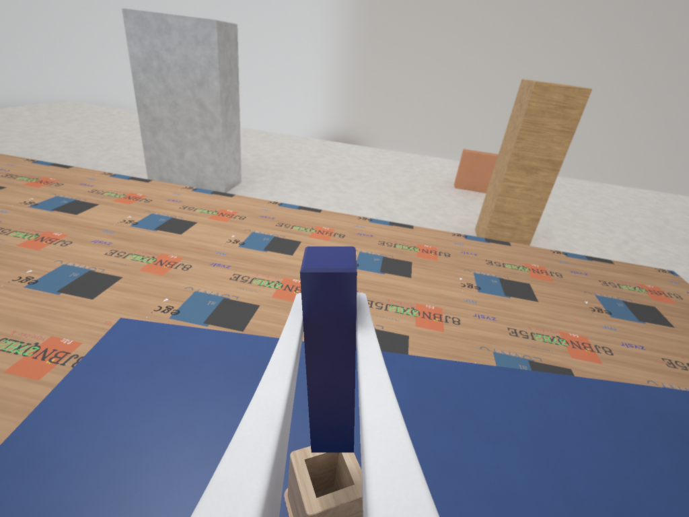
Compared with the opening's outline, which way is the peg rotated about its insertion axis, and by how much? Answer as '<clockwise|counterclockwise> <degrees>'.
clockwise 22

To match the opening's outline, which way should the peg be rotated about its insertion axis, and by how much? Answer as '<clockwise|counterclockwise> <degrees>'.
counterclockwise 22

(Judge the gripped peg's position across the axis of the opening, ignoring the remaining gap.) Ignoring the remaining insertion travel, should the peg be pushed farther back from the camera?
No.

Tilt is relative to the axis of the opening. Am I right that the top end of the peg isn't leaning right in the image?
Yes

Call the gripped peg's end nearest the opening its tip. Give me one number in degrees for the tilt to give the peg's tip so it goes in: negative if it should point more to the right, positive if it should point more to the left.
+7°
